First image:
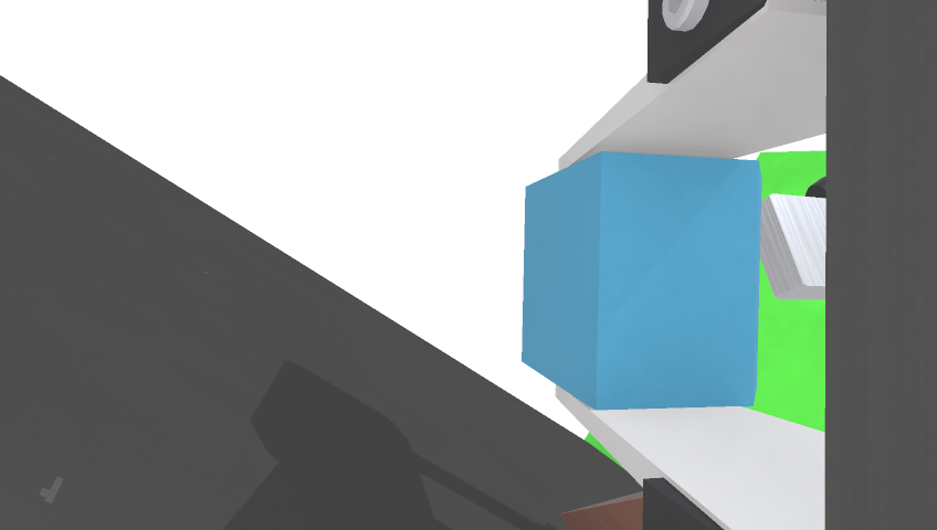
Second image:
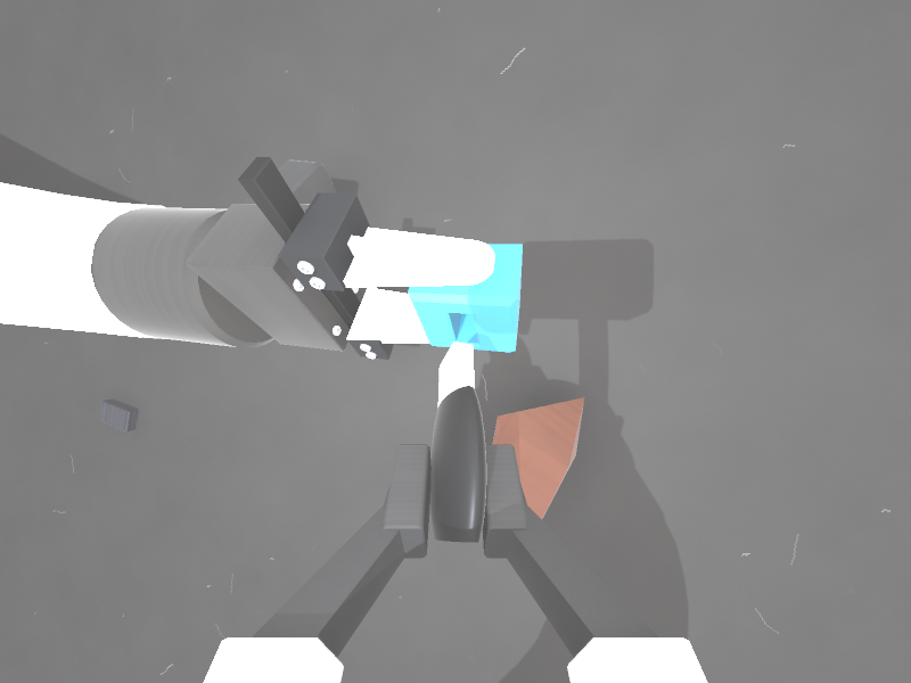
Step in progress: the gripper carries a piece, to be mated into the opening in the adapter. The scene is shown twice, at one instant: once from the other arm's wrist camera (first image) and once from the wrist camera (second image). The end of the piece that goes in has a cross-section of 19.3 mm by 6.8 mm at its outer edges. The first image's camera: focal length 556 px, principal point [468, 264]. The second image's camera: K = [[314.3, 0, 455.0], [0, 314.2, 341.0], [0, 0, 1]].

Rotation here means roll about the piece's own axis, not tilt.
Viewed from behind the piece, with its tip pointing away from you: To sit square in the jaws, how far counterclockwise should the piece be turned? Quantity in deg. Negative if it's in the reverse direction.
17
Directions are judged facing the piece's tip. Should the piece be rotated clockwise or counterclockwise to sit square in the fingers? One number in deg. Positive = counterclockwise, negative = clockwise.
-17
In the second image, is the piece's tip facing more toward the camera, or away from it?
Away
